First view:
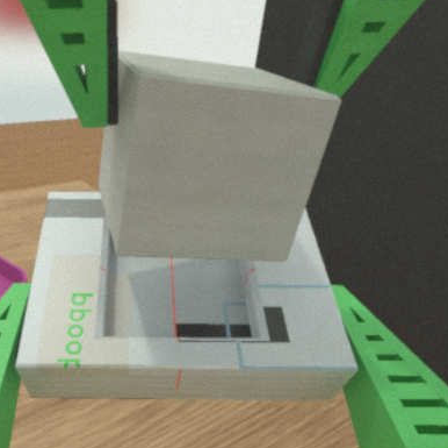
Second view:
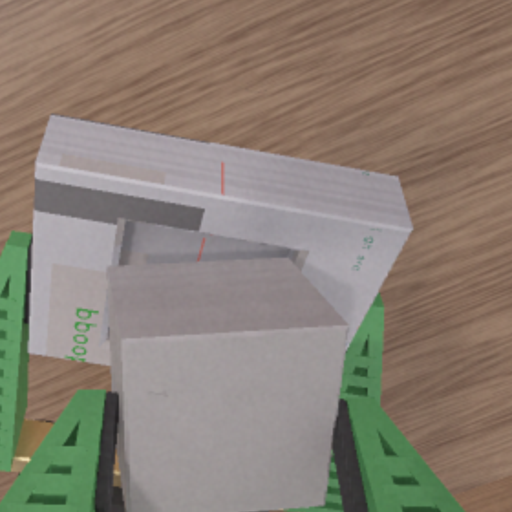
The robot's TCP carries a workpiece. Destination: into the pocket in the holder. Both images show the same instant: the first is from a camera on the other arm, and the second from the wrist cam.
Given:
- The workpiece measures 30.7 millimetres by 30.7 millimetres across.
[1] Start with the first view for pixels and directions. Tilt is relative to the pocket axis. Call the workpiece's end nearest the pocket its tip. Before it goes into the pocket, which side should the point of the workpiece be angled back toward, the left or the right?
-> It should be angled back toward the right.

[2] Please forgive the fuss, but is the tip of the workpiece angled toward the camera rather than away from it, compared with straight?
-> Yes

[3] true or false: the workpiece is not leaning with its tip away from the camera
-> true

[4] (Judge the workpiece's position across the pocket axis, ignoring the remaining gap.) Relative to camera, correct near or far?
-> Near

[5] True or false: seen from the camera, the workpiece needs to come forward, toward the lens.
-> True

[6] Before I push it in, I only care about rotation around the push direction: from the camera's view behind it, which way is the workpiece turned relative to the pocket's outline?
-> Counterclockwise
